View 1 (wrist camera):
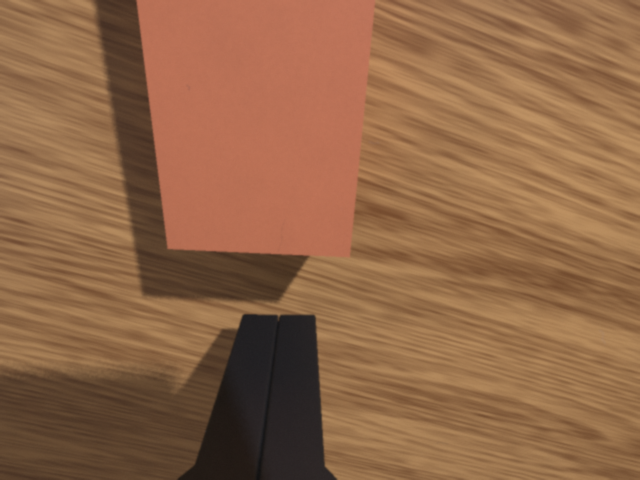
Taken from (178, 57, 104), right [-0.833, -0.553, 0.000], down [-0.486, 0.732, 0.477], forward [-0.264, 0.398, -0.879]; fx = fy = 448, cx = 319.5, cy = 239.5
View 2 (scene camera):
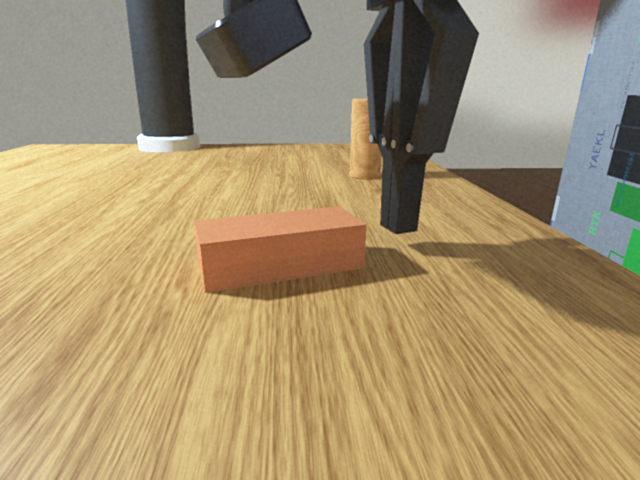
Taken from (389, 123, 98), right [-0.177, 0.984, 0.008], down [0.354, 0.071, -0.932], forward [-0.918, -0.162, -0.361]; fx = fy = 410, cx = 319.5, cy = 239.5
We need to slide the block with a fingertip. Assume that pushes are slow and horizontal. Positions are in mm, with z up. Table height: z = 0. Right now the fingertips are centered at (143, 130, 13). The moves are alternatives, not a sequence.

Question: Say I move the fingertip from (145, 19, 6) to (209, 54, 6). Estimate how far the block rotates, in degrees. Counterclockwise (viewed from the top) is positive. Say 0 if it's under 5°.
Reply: 48

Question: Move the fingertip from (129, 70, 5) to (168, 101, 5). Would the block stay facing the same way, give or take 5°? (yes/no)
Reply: no

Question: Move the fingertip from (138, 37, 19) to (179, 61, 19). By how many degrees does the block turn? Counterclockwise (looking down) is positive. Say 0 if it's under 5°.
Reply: 0

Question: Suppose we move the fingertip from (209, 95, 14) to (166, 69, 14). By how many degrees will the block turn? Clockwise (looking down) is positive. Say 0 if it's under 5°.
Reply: -45

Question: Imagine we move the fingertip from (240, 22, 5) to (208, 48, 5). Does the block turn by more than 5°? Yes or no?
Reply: No

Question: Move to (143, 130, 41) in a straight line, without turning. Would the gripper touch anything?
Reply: No.
